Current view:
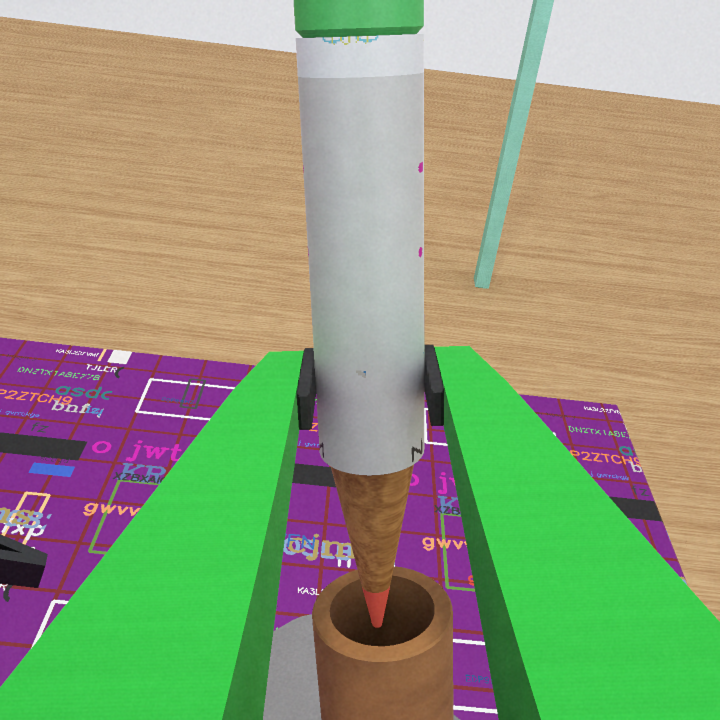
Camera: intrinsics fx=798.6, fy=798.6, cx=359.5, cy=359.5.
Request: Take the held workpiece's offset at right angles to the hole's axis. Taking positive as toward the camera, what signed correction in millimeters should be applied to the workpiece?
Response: -4.6 mm
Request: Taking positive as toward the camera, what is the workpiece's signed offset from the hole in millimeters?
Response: +4.6 mm
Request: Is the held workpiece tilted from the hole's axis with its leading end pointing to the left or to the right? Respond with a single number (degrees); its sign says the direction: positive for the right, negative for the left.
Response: -1
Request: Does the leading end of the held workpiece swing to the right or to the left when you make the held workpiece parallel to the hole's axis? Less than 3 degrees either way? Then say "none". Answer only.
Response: none
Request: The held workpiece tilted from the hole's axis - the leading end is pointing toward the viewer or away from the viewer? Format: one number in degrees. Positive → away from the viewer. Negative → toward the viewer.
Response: 0
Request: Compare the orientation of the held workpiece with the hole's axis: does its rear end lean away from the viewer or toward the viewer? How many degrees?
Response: 0 degrees
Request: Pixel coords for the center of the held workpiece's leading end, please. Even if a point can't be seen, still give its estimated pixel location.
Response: (377, 624)
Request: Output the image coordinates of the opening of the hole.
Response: (382, 608)
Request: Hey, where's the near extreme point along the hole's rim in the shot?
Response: (384, 646)
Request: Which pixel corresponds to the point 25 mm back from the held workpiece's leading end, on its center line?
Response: (373, 513)
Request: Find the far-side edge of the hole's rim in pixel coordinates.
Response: (380, 575)
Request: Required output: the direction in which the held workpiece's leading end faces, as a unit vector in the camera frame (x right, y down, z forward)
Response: [0.03, 0.92, 0.38]
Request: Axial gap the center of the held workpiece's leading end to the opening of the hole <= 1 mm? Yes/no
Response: Yes
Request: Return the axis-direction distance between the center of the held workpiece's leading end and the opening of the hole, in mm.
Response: 0.2
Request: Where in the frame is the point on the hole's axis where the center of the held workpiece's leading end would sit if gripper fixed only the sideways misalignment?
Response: (382, 607)
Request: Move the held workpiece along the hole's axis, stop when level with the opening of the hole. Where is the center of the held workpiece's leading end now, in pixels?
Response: (377, 625)
